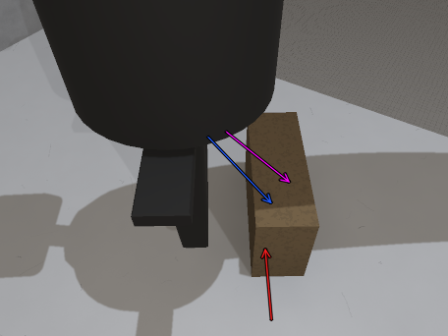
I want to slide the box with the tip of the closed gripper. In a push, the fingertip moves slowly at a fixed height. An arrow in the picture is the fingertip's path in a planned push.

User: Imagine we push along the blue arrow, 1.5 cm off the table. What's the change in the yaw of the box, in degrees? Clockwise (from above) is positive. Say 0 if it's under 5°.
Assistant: 9
